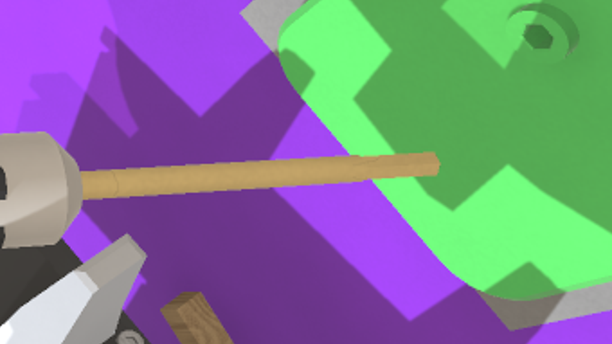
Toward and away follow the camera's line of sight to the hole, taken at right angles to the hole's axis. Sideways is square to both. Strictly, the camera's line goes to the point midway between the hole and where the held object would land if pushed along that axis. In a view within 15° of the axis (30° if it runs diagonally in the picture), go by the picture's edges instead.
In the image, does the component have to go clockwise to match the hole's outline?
Yes.

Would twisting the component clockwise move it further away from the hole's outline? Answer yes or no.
No

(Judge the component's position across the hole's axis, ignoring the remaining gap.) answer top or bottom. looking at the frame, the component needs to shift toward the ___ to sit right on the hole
top

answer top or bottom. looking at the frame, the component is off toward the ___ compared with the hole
bottom

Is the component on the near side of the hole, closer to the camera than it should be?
No

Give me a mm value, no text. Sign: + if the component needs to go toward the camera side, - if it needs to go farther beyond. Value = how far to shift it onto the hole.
12

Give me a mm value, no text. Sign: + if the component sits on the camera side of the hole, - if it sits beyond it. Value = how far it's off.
-12

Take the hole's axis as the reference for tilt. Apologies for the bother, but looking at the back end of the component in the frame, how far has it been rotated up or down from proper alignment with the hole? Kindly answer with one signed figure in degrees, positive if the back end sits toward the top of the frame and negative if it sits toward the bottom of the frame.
+28°

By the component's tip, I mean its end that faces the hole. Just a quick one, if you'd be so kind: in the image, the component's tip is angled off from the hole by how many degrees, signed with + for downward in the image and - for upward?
+28°
